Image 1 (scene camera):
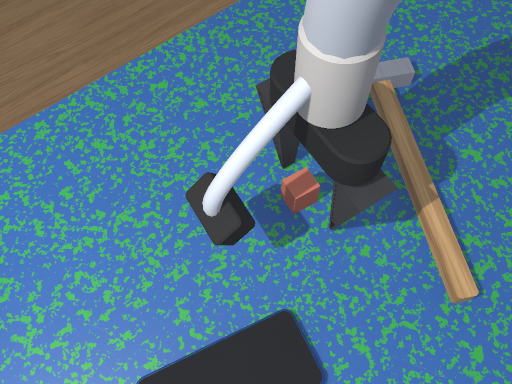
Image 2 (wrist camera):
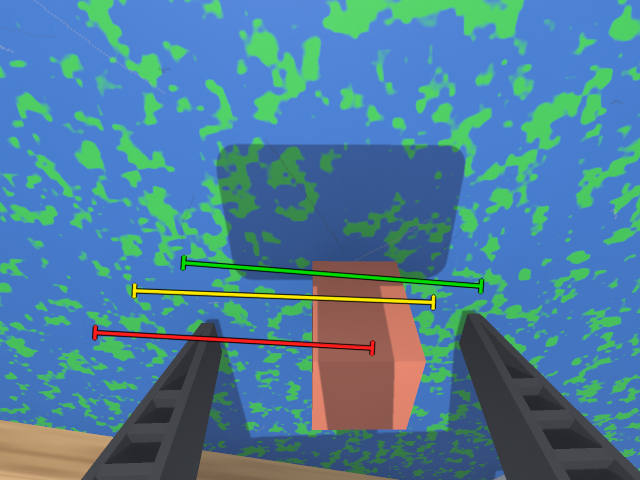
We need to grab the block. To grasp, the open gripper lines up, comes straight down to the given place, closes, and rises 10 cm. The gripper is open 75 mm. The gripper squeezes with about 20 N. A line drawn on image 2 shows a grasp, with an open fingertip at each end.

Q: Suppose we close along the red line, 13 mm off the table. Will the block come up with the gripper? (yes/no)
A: no
